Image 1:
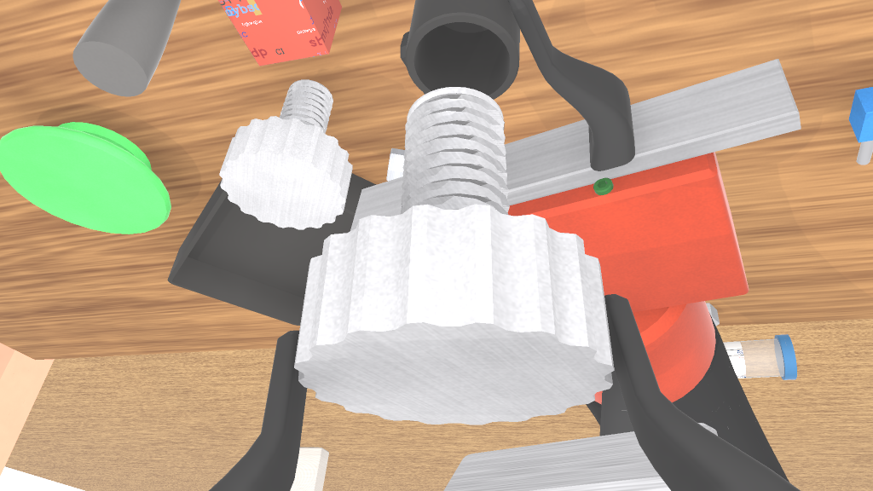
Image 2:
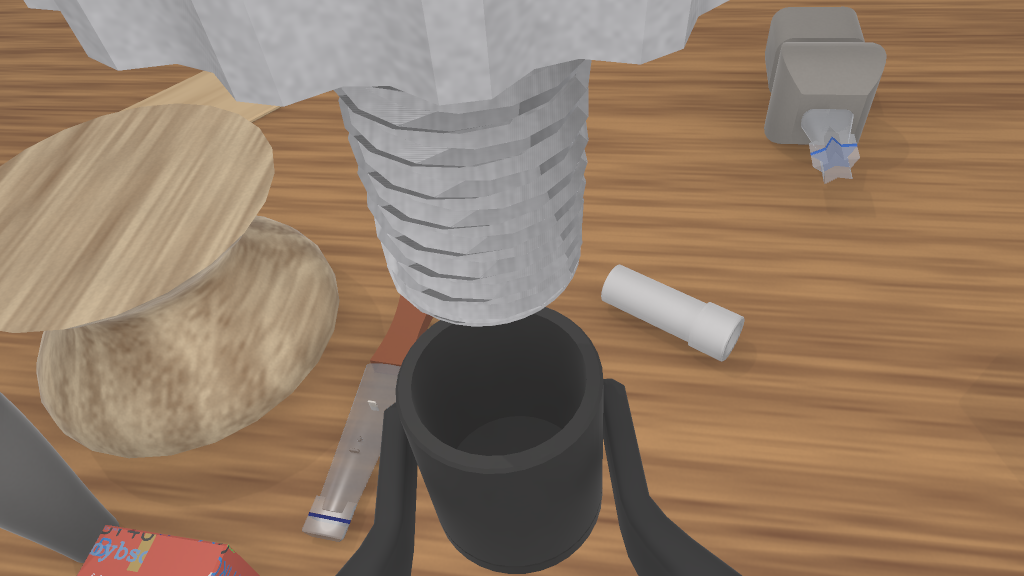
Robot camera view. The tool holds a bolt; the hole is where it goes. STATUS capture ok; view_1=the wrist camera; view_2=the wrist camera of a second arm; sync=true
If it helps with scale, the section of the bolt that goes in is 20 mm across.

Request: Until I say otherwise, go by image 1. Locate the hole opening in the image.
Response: [461, 64]

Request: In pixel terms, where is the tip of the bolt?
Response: [455, 120]

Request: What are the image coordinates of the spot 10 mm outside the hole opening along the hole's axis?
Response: [458, 95]

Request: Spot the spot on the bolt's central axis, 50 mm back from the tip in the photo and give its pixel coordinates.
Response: [453, 360]

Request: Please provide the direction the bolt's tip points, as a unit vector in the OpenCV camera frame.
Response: [0.02, -0.86, 0.51]

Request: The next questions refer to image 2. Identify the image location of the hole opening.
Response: [498, 376]

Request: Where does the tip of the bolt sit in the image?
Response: [485, 251]

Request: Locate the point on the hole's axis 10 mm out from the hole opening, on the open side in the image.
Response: [488, 324]

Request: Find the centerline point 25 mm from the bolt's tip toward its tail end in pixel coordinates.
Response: [457, 30]

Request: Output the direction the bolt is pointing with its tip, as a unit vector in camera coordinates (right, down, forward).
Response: [0.05, 0.61, 0.79]

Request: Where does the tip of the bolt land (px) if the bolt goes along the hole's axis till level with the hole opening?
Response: [504, 365]

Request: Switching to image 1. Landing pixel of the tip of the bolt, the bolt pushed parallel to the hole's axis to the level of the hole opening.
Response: [461, 57]

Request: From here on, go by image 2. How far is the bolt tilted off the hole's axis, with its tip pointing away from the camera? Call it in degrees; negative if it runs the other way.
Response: +5.3

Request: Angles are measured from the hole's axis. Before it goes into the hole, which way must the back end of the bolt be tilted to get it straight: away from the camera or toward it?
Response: The back end must be tilted 5.3° away from the camera.

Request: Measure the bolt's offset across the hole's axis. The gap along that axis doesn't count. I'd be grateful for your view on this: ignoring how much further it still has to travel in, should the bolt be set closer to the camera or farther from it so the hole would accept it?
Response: closer

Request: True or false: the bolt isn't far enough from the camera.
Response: False

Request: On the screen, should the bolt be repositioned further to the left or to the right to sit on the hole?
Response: It should be repositioned further to the left.

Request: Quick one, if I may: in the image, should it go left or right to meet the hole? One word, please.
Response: left

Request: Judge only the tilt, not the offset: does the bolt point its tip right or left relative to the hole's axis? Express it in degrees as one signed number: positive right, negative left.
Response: -1.3

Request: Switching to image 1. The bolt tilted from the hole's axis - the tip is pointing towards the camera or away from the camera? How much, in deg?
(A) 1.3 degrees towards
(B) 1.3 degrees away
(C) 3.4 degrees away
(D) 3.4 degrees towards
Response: D

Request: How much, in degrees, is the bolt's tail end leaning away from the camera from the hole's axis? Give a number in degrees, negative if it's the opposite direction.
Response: +3.4
